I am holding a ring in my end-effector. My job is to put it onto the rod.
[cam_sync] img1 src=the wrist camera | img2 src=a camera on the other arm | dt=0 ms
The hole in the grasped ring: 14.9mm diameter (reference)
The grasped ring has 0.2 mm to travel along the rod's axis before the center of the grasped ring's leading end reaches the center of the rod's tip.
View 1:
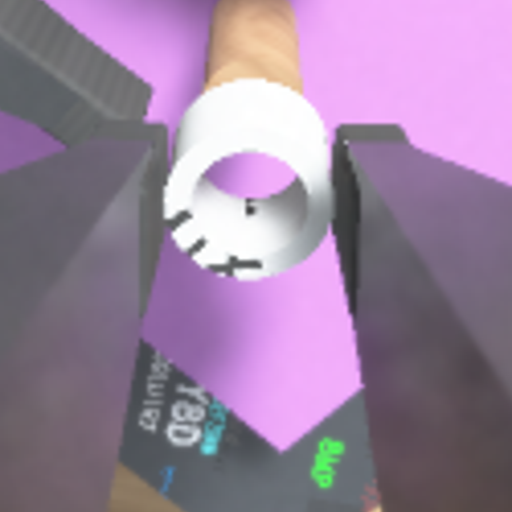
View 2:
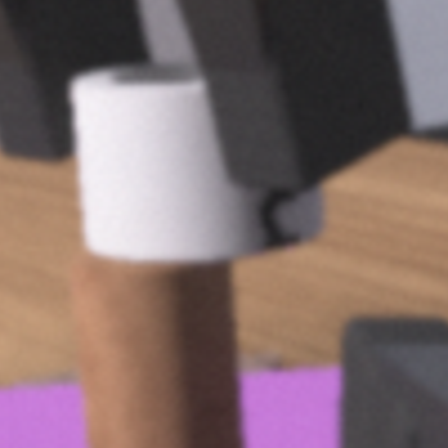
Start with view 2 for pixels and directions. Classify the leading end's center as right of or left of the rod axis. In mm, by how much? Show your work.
Leading end at (205, 235), rod at (150, 252)
Gap along the axis ≈ 0.2 mm
Pushed straight on, it lands at (206, 237)
Its miss has a component of 56.8 px right
Scale that way ≈ 11.39 px/mm
Offset = 56.8 / 11.39 = 5.0 mm
=> Right, 5.0 mm

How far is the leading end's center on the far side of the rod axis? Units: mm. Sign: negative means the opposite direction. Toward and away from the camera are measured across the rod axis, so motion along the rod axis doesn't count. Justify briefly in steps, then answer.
View 2: leading end at (205, 235), rod at (150, 252)
View 1: leading end at (250, 150), rod at (252, 106)
Let g be the gap along the axis, d the offset away from view 2's camera, and s the offset to the right in view 2
s ≈ 5.0 mm
In view 2 it looks 1.1 mm out along the axis: 0.98 g + 0.22 d = 1.1
In view 1 it looks -0.2 mm across the axis (right is positive): 0.74 d - 0.67 s = -0.2
Solving: g = 0.2 mm, d = 4.3 mm
=> 4.3
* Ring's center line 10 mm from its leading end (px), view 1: (250, 186)
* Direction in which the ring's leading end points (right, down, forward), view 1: [-0.02, -0.34, 0.94]
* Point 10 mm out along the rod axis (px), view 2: (140, 138)
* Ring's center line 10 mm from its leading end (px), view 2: (197, 125)
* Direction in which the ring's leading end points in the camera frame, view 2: [0.08, 0.99, 0.15]
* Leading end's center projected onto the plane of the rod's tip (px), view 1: (250, 150)
